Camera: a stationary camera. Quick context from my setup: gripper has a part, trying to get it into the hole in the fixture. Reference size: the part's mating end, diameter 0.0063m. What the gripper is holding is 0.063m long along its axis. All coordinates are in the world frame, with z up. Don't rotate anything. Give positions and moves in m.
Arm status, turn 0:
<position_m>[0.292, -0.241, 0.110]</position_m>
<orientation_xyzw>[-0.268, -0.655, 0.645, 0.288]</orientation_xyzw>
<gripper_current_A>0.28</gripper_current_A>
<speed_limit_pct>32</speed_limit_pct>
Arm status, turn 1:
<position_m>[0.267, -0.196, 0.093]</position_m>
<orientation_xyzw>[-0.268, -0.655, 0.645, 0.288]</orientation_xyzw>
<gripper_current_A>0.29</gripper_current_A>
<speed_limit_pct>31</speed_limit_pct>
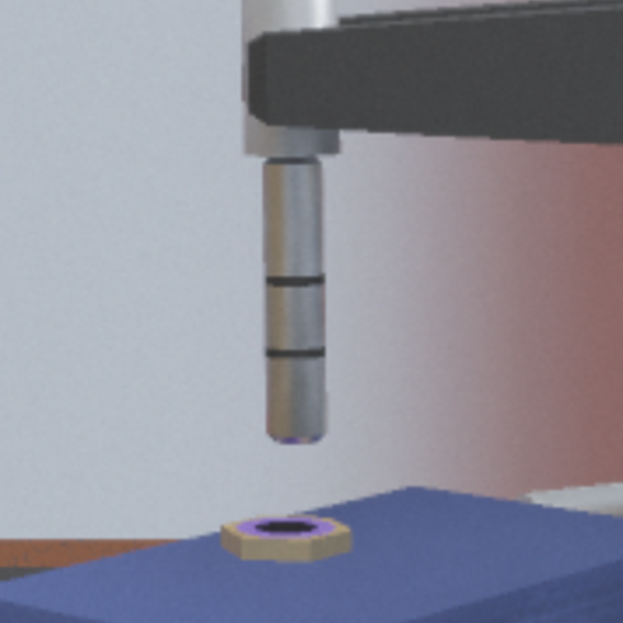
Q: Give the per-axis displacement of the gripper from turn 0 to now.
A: [-0.025, 0.045, -0.017]
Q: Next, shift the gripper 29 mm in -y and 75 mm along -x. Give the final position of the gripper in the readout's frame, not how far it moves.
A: [0.192, -0.225, 0.093]
